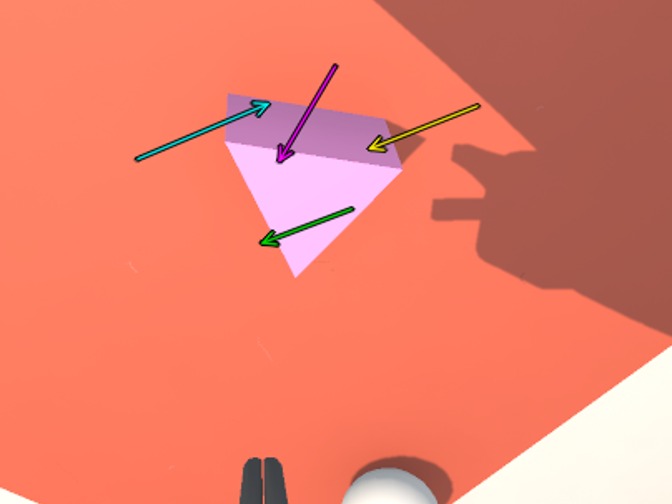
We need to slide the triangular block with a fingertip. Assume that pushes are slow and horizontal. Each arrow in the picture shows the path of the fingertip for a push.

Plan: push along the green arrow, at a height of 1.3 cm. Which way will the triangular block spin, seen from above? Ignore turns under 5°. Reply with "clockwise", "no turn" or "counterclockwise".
clockwise
